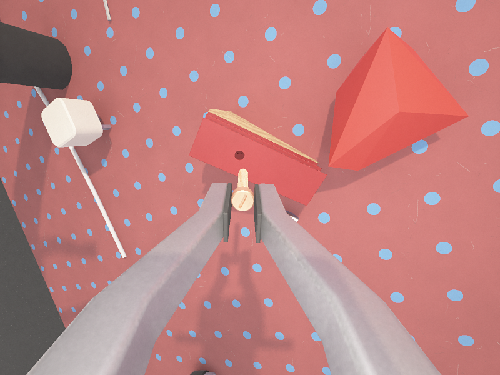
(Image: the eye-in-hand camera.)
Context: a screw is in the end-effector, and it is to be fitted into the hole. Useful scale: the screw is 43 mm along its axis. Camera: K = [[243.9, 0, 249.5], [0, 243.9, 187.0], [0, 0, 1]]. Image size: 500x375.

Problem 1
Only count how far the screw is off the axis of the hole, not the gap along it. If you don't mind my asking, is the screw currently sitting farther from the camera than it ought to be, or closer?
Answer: farther

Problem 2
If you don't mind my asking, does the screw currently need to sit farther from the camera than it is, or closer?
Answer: closer

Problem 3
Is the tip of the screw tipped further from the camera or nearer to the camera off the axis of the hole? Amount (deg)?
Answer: 3 degrees further

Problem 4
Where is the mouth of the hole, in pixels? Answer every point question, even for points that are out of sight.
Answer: (239, 155)

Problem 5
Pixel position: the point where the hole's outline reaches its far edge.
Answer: (239, 160)

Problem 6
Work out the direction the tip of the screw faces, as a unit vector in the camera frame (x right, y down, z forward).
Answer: [-0.02, -0.38, 0.92]

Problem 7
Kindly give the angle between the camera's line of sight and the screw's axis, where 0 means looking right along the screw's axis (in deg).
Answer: 19

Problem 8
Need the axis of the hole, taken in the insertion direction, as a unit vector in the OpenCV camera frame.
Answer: [-0.02, -0.43, 0.90]

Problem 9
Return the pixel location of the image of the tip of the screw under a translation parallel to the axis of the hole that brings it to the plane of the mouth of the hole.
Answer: (243, 159)

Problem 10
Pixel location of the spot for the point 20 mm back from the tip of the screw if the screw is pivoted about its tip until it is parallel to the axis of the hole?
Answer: (243, 185)

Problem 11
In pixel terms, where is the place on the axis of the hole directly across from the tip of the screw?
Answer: (238, 168)

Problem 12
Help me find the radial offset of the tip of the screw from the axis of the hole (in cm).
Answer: 0.40
